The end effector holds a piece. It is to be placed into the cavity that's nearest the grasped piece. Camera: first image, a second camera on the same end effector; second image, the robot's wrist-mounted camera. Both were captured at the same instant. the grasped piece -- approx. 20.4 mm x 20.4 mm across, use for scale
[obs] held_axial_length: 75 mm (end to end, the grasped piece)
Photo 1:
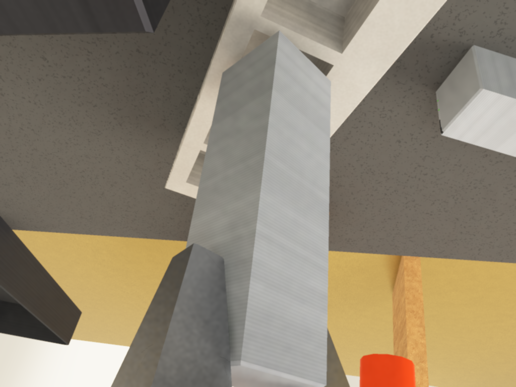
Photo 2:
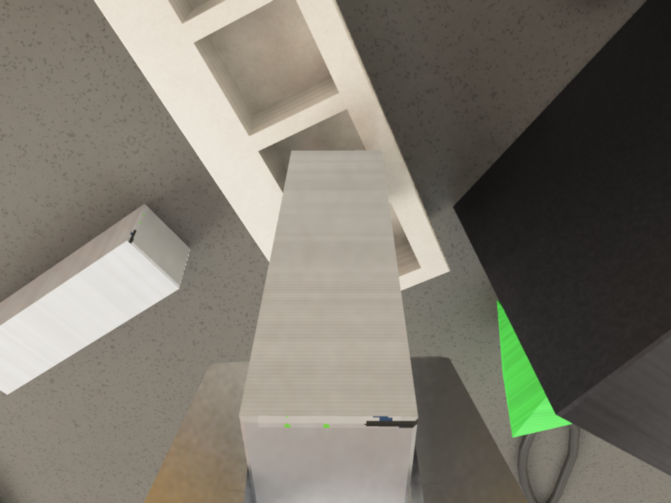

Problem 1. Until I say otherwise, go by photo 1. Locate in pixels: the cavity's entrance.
(277, 78)
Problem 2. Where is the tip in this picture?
(276, 75)
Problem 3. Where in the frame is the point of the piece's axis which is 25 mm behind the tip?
(268, 149)
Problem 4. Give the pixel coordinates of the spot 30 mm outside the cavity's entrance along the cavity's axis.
(260, 161)
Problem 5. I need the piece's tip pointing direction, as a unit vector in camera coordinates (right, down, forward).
[0.10, -0.85, 0.52]
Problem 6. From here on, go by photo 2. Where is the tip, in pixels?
(336, 189)
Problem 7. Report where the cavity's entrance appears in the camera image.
(323, 171)
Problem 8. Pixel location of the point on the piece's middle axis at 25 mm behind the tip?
(335, 248)
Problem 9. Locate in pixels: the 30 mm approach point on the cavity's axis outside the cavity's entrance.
(330, 238)
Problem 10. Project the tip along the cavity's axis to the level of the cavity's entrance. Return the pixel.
(335, 182)
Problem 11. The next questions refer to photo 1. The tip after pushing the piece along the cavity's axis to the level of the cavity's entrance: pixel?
(278, 66)
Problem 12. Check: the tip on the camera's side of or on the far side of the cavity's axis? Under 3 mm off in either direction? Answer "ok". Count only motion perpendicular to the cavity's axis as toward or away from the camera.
camera's side
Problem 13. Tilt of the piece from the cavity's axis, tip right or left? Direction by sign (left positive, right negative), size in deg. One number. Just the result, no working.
+3.6
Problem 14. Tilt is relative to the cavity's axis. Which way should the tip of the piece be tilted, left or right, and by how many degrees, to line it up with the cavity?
Right, 3.6 degrees
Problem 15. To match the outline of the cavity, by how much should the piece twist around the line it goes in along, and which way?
Anticlockwise, 24.3°.
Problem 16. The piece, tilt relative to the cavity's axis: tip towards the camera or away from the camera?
towards
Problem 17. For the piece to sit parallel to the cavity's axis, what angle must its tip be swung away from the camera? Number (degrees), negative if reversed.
+2.7
